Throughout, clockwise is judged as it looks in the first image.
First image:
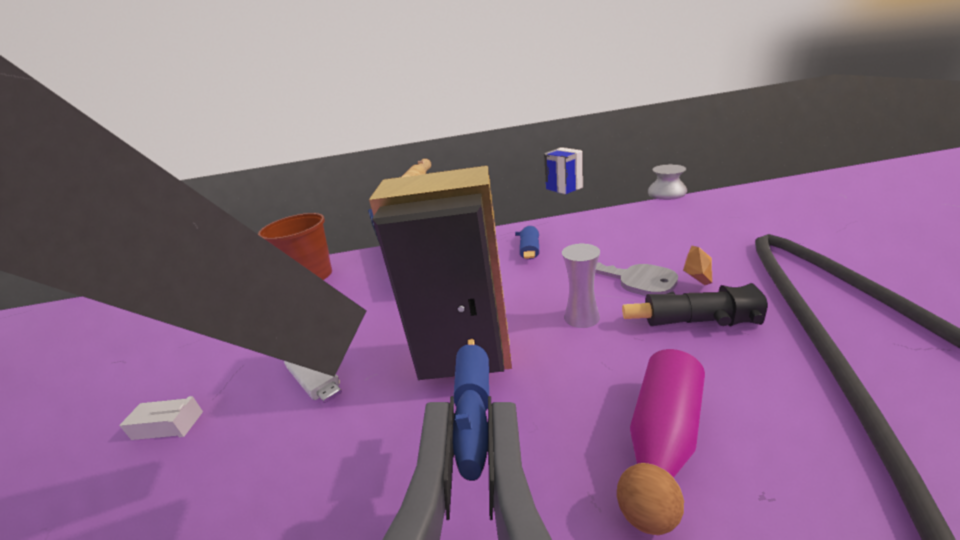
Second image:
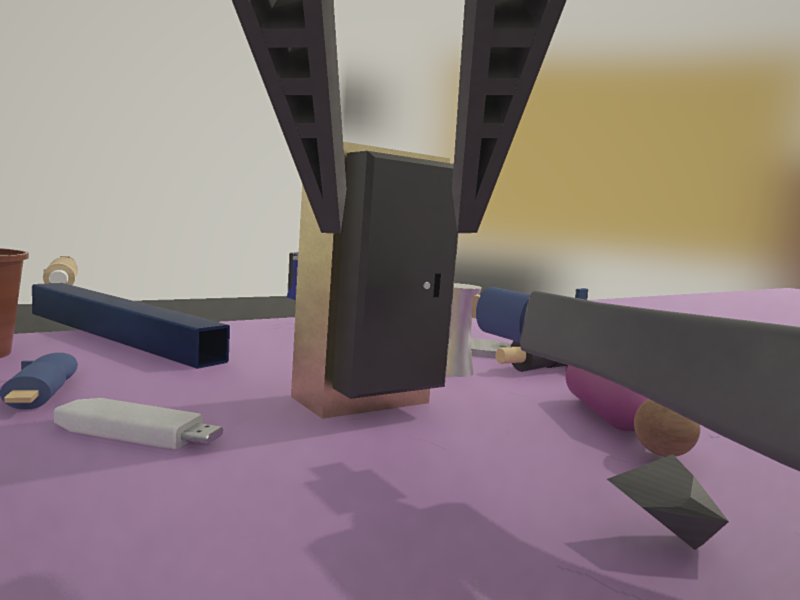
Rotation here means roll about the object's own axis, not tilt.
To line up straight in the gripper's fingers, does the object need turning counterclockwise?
no

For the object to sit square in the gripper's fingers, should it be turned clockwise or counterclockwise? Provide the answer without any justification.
clockwise
